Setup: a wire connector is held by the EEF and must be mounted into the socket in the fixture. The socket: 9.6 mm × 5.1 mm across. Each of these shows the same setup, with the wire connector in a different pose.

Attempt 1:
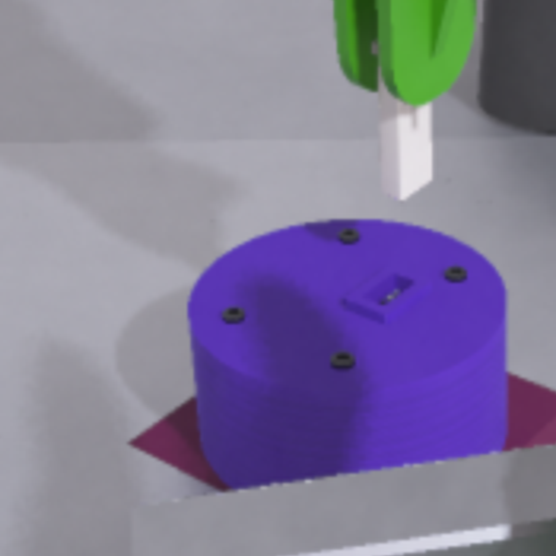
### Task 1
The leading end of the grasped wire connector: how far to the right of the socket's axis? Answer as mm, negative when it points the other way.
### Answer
+3.6
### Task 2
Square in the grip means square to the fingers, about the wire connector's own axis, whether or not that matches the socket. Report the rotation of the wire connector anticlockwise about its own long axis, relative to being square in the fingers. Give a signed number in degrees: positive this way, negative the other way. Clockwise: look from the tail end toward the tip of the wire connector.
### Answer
0
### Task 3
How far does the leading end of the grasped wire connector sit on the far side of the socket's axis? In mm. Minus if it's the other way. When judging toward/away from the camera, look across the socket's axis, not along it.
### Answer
+4.8
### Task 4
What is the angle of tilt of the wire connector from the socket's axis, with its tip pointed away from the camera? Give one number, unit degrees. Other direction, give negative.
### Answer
+3
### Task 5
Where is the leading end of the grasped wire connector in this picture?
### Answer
[406, 187]
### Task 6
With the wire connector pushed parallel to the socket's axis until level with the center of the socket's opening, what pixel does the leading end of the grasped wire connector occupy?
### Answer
[409, 274]

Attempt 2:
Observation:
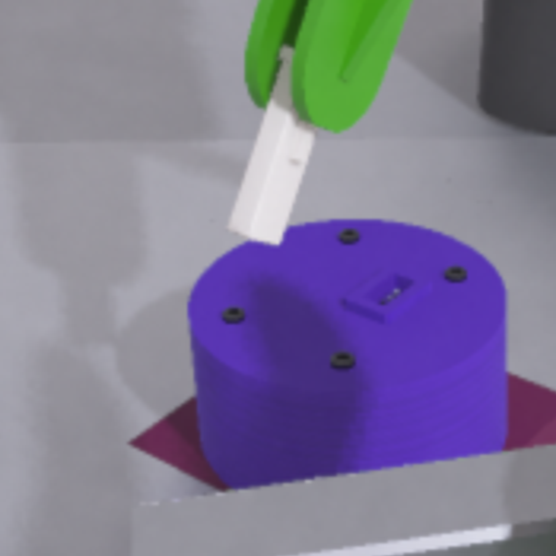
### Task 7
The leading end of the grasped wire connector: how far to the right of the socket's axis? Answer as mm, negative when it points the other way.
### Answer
-21.7
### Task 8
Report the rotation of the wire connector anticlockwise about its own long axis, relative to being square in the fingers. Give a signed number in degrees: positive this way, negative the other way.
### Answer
0
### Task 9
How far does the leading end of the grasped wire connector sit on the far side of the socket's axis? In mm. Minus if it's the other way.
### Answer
-25.6
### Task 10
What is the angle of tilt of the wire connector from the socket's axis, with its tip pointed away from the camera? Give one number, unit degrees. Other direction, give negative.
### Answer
-28
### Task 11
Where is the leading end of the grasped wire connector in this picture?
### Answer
[252, 238]
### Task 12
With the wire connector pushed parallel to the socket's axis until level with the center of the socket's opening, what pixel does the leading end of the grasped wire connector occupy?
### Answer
[263, 380]

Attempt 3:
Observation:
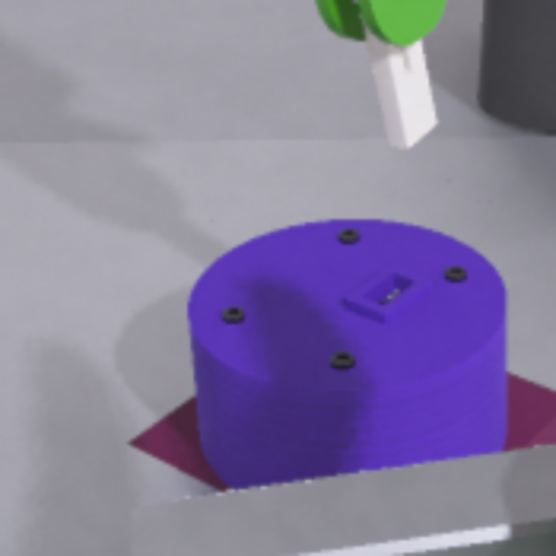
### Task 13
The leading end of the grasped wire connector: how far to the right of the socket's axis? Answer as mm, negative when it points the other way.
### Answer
+4.9
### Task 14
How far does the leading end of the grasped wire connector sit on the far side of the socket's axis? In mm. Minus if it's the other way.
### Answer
+6.6
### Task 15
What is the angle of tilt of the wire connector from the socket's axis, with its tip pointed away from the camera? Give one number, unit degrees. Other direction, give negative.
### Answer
+1
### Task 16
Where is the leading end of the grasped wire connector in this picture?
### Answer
[412, 135]
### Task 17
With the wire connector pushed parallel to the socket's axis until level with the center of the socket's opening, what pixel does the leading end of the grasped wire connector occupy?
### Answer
[416, 268]
